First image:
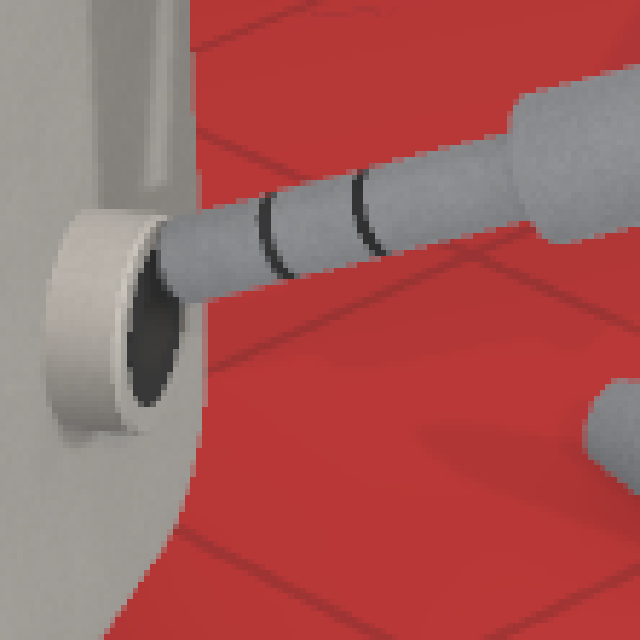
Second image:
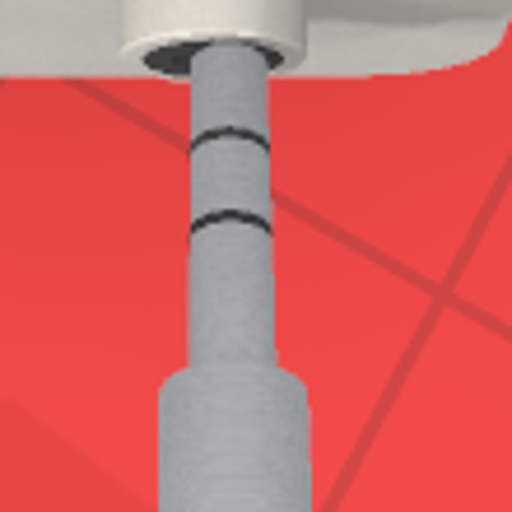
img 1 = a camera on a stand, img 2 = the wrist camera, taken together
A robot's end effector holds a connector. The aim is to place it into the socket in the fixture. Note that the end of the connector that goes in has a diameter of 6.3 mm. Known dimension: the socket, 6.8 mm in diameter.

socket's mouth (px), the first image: (154, 325)
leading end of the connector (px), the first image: (169, 264)
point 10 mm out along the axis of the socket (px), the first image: (285, 339)
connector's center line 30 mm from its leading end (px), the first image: (543, 169)
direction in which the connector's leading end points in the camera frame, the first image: [-0.82, 0.18, 0.55]
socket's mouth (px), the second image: (212, 60)
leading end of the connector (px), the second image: (228, 56)
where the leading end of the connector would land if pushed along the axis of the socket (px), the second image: (228, 45)
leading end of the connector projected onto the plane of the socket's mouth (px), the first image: (157, 263)
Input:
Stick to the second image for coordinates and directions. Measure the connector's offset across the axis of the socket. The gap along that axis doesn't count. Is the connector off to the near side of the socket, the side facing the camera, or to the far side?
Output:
near
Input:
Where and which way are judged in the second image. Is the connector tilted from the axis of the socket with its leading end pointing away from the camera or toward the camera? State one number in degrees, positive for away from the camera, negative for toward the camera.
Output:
20
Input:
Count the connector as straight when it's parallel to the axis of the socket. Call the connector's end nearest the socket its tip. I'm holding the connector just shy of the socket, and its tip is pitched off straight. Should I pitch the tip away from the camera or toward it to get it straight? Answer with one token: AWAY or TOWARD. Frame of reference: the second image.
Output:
TOWARD
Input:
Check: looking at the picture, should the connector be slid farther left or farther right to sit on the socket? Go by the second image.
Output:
Farther left
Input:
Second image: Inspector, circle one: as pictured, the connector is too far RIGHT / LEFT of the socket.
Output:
Right
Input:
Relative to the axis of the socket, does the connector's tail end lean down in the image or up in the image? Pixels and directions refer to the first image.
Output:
up
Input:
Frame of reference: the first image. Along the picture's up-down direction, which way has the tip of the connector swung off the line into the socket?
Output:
Downward
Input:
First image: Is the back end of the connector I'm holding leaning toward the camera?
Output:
Yes.
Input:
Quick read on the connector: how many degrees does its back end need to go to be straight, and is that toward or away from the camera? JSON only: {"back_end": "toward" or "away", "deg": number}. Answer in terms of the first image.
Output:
{"back_end": "away", "deg": 10}
